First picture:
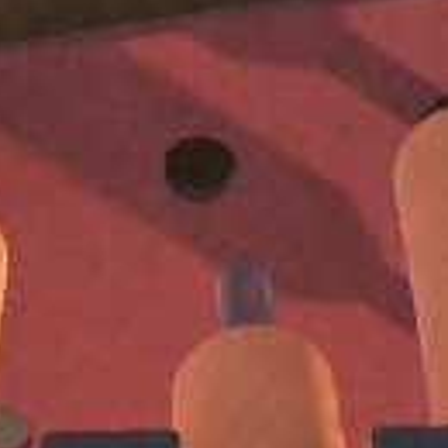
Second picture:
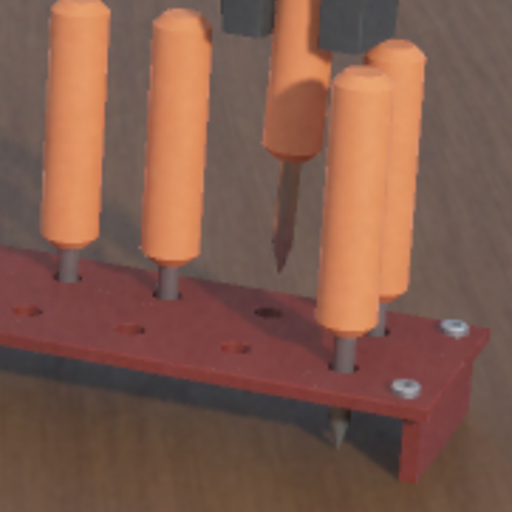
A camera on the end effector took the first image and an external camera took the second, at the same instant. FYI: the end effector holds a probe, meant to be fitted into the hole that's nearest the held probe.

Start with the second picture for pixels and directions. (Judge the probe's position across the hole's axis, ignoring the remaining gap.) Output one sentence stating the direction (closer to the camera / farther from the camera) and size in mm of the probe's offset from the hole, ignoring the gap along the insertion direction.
The probe is 4 mm closer to the camera.
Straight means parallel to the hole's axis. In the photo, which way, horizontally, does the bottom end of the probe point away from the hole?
Left
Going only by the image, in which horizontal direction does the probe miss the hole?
Rightward
